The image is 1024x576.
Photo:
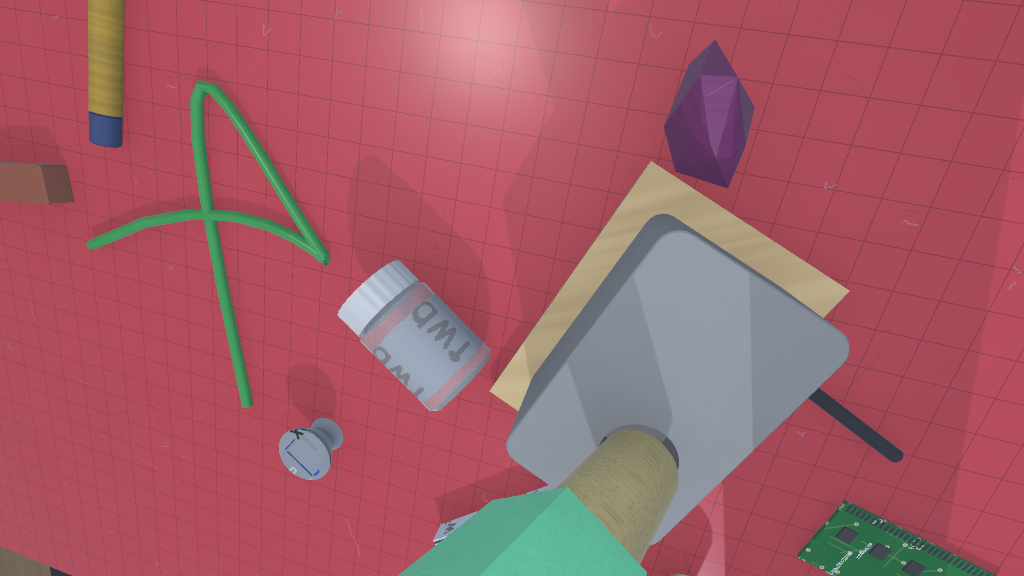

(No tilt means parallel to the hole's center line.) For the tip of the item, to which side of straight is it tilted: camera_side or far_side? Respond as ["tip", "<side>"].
["tip", "far_side"]
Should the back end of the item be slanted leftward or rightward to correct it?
It should be slanted rightward.
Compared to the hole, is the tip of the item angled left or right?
Right.
